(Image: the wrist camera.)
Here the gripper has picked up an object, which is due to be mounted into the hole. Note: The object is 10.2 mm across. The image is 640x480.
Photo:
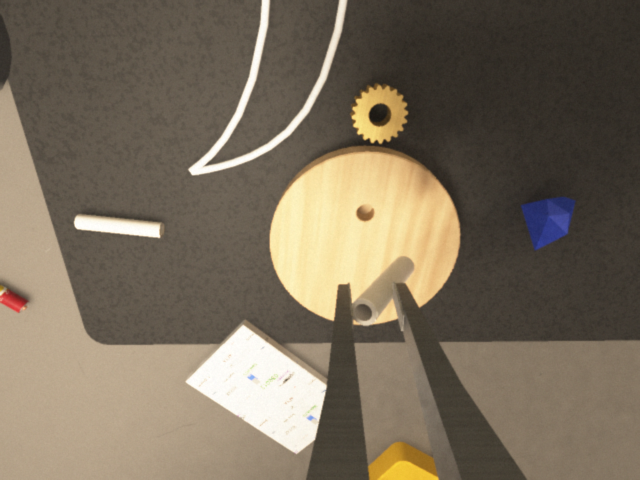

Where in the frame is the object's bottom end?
(403, 266)
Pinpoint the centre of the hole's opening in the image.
(365, 213)
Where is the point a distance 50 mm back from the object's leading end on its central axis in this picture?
(369, 305)
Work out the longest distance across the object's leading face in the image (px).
22 px
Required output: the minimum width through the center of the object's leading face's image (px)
20 px
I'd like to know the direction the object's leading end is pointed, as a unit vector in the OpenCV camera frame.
[0.43, -0.23, 0.87]
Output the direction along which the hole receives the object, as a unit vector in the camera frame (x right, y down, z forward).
[0.02, -0.41, 0.91]
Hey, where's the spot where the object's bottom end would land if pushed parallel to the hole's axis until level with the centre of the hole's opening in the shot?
(385, 212)
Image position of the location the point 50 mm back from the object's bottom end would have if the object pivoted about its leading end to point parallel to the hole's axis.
(425, 330)
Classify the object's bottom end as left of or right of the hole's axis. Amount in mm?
right, 12.1 mm
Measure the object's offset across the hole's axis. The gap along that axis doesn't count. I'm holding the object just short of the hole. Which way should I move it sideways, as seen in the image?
Left.
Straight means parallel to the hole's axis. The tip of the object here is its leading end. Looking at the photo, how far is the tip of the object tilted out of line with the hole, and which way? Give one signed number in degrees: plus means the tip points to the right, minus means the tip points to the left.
20.1°
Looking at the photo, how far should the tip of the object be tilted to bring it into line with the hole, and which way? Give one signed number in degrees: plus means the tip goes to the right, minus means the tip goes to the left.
-20.1°
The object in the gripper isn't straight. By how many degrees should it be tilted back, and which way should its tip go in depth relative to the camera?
15.8°, tip toward the camera
